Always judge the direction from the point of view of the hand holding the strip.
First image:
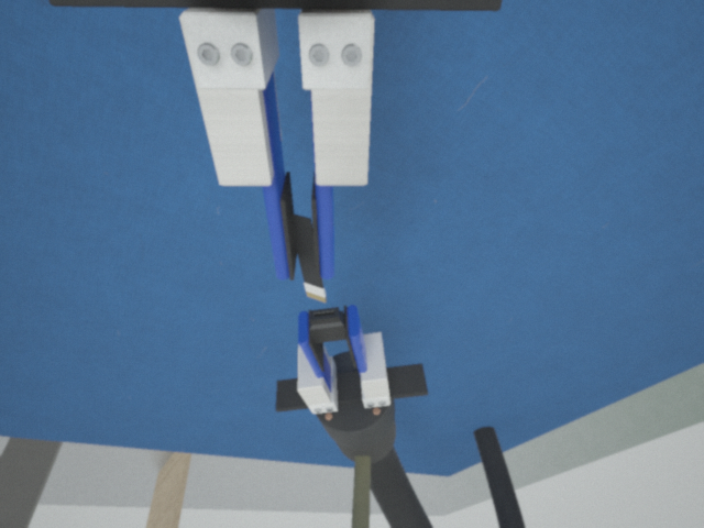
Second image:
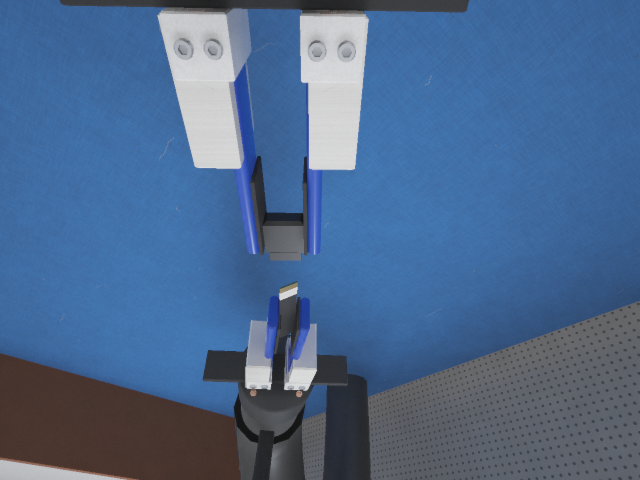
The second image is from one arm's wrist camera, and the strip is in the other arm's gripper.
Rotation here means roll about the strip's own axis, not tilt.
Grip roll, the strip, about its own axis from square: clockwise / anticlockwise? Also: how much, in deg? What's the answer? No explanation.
Clockwise, 27.5 degrees
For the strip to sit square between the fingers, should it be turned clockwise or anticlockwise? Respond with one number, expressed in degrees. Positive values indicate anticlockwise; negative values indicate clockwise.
27.5
